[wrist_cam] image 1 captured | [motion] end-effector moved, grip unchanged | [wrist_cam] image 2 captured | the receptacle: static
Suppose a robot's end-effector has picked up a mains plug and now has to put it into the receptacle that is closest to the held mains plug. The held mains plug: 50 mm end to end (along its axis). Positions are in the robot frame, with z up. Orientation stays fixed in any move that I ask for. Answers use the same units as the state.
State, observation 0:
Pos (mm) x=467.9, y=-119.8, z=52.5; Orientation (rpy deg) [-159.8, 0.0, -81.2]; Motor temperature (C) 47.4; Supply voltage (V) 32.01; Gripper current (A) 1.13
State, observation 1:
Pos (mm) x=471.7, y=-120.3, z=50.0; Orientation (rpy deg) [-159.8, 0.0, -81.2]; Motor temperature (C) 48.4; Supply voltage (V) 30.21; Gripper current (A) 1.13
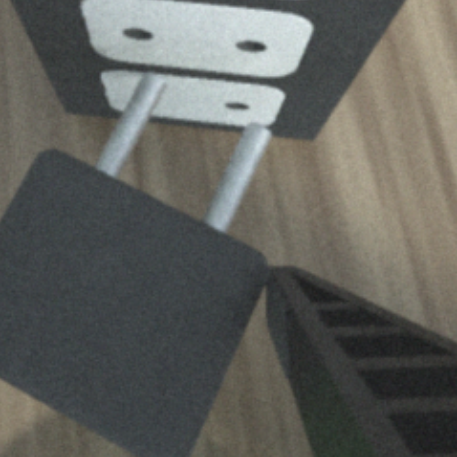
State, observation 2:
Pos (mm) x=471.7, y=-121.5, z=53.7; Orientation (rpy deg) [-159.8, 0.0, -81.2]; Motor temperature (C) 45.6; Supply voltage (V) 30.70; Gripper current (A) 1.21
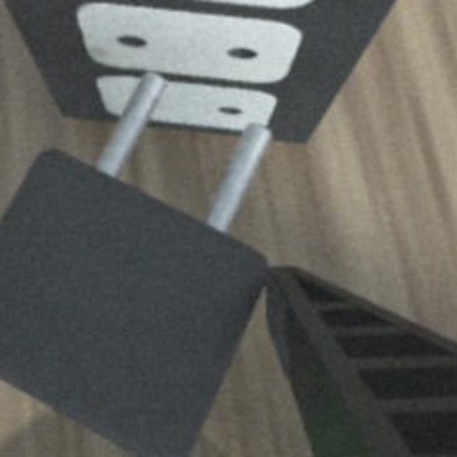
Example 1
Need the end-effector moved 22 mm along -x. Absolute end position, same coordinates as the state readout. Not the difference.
x=449.7, y=-121.5, z=53.7

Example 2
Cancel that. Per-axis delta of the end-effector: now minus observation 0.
x=3.8, y=-1.7, z=1.2
